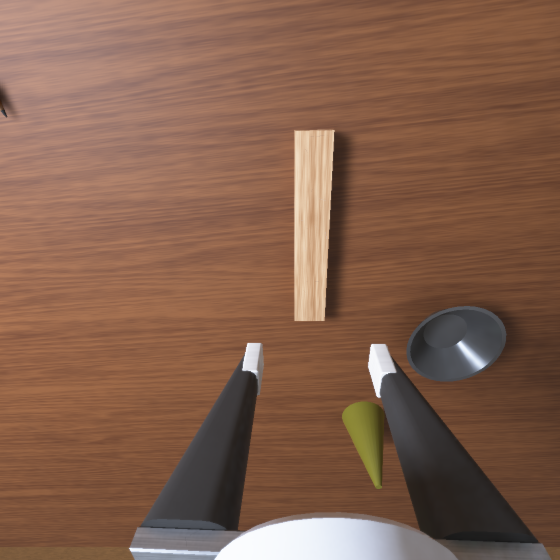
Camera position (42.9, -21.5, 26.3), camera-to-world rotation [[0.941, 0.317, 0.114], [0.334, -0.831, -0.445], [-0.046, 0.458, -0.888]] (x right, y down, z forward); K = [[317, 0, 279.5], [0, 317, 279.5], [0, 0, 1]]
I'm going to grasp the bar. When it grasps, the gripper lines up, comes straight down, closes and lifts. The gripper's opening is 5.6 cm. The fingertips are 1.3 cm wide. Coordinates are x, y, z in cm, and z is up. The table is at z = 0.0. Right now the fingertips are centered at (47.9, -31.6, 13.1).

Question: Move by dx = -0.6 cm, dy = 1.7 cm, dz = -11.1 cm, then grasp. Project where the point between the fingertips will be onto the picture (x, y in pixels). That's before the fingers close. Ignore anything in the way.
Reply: (309, 247)

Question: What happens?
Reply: The fingers miss it, and close on air.

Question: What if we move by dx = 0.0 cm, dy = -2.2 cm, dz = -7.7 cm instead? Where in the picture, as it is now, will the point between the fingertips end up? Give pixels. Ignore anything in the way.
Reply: (299, 309)

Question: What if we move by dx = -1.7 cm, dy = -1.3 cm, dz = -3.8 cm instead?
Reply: (280, 323)
